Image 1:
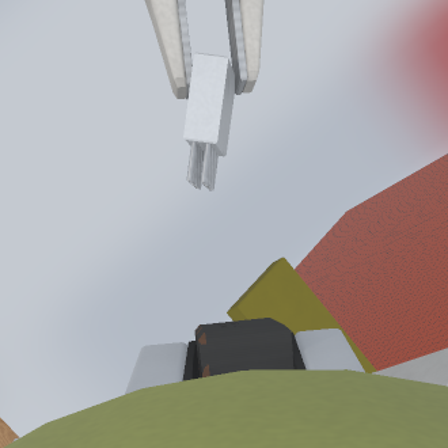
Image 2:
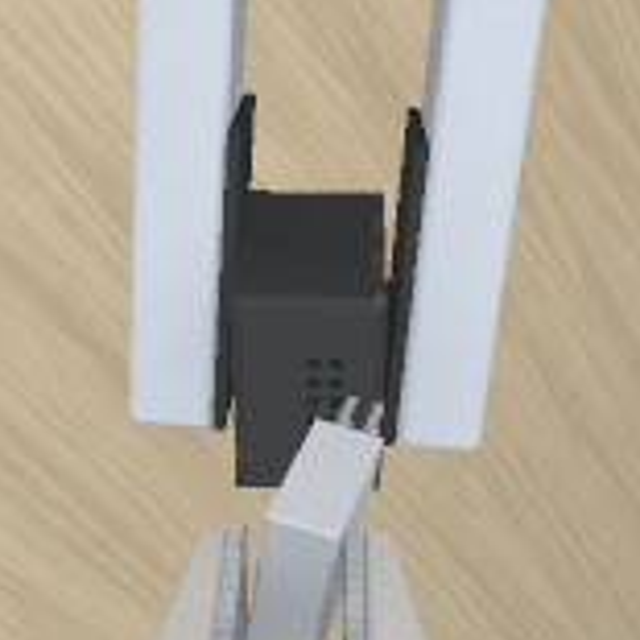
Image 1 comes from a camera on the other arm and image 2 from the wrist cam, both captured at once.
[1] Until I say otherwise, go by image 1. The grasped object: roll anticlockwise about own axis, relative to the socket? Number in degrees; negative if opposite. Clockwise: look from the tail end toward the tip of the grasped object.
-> -9

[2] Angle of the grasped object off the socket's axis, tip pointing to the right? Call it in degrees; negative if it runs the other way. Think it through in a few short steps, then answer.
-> Tip at (200, 185)
20 mm back along its center line: (215, 75)
If it were straight, that would be at (188, 74)
The difference has a component of 26.1 px to the right
At about 5.46 px/mm, that's 26.1 / 5.46 = 4.8 mm
Its tail end leans asin(4.8 / 20) = 14° that way, so its tip points to the left
Final answer: -14

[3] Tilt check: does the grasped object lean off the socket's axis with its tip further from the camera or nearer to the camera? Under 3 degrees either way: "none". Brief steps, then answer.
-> If it were straight, the grasped object would be seen about 95° from end-on
It's seen about 95° from end-on
Its tail end leans 95 - 95 = 0°
Final answer: none

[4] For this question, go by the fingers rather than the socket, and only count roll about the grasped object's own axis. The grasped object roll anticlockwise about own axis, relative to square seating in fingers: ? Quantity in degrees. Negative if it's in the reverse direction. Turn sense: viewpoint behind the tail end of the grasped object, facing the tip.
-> -9

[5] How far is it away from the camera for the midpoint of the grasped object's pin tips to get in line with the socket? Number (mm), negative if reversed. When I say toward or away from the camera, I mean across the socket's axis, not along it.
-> 11.5

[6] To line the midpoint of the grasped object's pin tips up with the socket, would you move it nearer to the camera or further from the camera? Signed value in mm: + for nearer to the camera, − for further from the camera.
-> -11.5
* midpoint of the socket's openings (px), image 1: (229, 325)
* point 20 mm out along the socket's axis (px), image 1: (218, 225)
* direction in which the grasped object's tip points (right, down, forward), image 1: [-0.14, 0.98, 0.12]
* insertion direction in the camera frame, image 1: [0.10, 0.98, 0.14]
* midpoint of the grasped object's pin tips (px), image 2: (353, 459)
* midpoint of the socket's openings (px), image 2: (324, 412)
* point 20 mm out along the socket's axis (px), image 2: (320, 513)
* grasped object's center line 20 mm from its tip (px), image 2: (294, 589)
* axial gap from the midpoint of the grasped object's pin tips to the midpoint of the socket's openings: 27.1 mm
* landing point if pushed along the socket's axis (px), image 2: (354, 326)
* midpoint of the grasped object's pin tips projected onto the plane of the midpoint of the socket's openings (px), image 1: (216, 330)

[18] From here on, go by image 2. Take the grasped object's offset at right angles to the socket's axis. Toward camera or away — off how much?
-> 11.3 mm toward the camera.

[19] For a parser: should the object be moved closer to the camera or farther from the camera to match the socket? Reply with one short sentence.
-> It should be moved farther from the camera.
